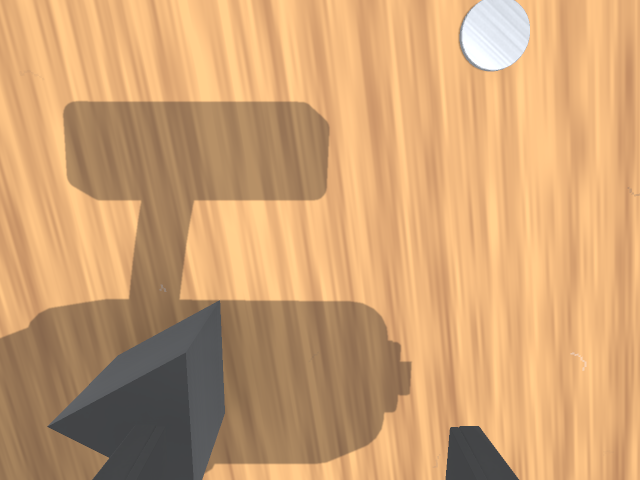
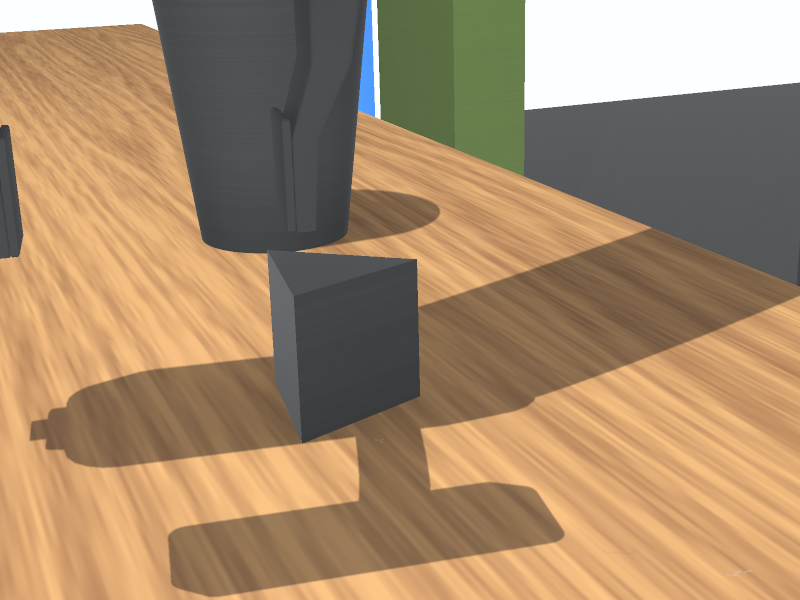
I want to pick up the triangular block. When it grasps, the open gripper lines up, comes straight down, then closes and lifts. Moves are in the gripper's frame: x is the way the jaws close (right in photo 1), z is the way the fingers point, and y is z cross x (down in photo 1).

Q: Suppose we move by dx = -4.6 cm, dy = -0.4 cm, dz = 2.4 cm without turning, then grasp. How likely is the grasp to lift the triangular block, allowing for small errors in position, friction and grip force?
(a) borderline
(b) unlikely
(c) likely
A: c

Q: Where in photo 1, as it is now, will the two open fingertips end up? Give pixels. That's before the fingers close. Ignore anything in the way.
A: (32, 389) and (261, 390)

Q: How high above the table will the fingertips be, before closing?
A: 2.9 cm
